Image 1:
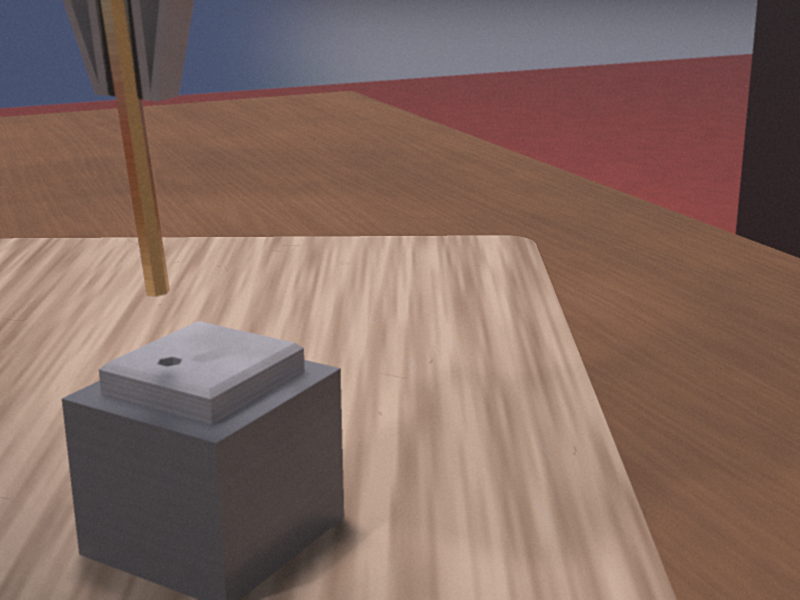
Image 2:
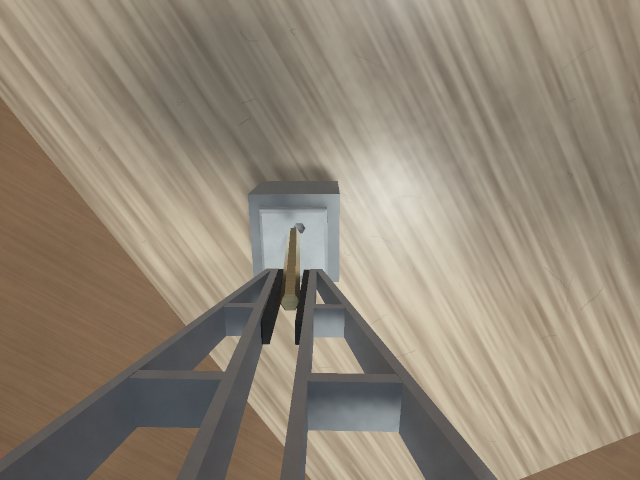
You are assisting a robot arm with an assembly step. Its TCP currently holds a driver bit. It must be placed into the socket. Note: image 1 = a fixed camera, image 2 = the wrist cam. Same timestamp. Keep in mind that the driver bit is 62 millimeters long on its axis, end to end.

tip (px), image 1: x=158, y=294
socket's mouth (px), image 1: x=169, y=361
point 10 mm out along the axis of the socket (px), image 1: x=166, y=316
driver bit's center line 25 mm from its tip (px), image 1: x=140, y=172
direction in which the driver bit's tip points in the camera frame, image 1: [0.08, 0.95, 0.31]
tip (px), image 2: x=293, y=232
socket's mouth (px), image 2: x=299, y=228
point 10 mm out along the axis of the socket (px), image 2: x=297, y=235
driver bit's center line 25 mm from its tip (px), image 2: x=292, y=253
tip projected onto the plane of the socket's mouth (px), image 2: x=296, y=222
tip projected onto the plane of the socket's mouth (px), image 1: x=164, y=366
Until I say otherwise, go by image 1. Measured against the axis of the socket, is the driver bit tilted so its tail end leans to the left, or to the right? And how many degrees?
4 deg left
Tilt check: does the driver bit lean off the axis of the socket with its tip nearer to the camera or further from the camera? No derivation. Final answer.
nearer
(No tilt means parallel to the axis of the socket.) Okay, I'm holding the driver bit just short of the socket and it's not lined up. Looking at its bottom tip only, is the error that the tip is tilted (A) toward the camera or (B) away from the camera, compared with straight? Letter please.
A
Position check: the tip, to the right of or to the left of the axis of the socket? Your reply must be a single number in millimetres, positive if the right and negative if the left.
-1
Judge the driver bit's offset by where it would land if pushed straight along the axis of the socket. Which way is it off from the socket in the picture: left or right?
Left
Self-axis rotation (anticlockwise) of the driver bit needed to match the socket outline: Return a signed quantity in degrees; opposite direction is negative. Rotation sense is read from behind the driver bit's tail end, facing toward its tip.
1
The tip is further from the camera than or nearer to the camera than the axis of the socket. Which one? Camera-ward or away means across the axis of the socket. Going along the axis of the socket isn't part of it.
nearer
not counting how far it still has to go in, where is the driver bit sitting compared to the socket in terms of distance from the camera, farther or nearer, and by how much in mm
nearer, 3 mm
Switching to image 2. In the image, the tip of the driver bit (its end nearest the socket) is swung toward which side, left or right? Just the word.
left
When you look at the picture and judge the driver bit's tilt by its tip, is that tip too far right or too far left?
The tip is too far left.
